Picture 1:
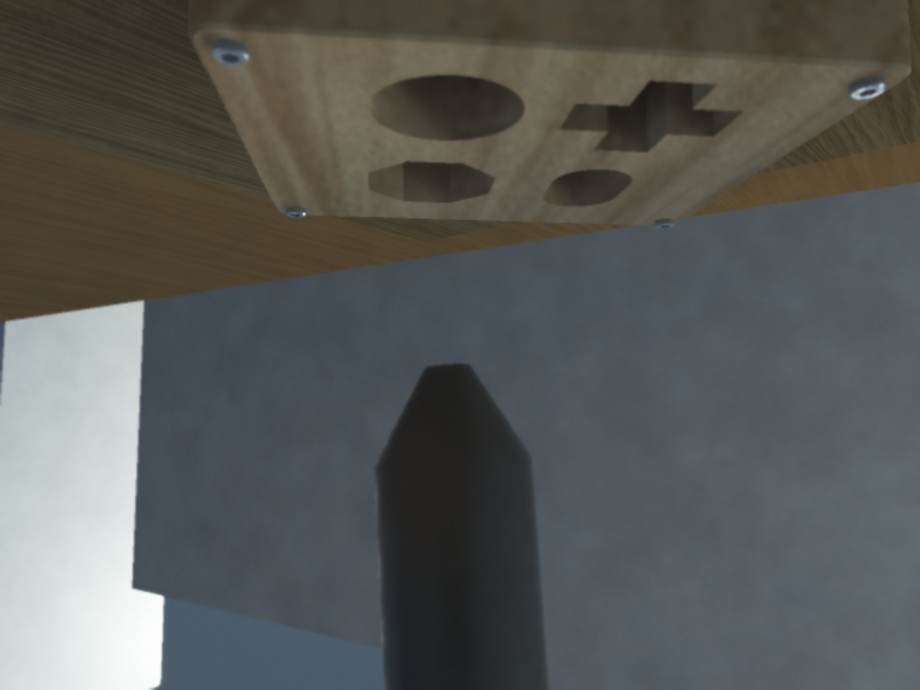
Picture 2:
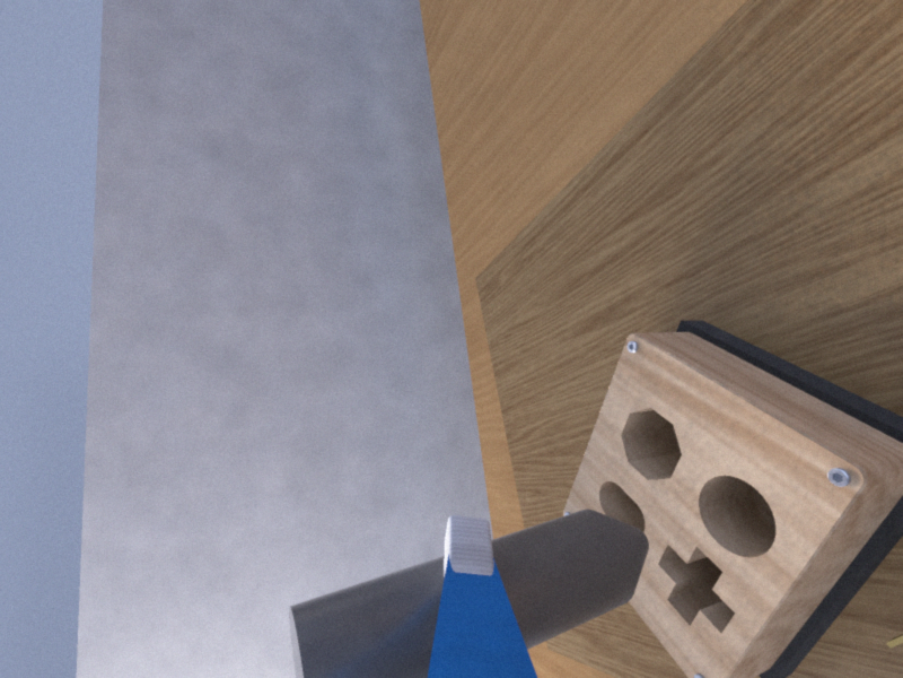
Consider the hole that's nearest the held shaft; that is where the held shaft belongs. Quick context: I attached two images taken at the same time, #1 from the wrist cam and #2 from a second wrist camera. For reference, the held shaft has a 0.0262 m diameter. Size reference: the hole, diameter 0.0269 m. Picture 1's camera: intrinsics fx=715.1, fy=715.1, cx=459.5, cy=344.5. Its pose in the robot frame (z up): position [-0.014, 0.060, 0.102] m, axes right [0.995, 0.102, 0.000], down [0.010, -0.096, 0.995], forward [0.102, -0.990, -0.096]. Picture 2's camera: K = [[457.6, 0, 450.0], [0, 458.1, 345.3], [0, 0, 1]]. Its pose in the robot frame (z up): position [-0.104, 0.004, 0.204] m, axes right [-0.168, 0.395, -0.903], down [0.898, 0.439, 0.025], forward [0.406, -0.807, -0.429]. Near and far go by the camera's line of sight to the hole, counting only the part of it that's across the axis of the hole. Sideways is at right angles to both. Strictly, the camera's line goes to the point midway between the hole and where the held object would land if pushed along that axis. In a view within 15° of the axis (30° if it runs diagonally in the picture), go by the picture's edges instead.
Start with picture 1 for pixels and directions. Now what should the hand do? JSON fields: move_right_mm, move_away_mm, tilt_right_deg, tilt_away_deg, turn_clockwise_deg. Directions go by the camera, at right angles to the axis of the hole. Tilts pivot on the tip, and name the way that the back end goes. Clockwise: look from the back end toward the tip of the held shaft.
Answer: {"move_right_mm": -0.2, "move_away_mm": -1.0, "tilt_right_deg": -4, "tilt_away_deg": 2, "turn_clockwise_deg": 0}
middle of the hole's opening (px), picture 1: (447, 111)
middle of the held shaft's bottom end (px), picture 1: (447, 366)
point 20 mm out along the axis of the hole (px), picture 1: (446, 224)
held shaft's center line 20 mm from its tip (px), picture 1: (454, 487)
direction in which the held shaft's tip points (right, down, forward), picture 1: [-0.06, -0.99, 0.13]
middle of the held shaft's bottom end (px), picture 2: (638, 540)
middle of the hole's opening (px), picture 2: (734, 515)
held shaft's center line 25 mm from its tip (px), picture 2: (575, 565)
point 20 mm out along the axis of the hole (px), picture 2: (695, 526)
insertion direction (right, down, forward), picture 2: [0.90, -0.03, 0.43]
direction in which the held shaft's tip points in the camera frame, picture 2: [0.89, -0.10, 0.44]
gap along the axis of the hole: 44 mm
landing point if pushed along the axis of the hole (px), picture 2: (731, 513)
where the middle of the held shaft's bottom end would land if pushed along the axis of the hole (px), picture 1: (448, 113)
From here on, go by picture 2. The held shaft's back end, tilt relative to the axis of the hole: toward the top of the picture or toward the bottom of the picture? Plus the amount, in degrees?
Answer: 4° down
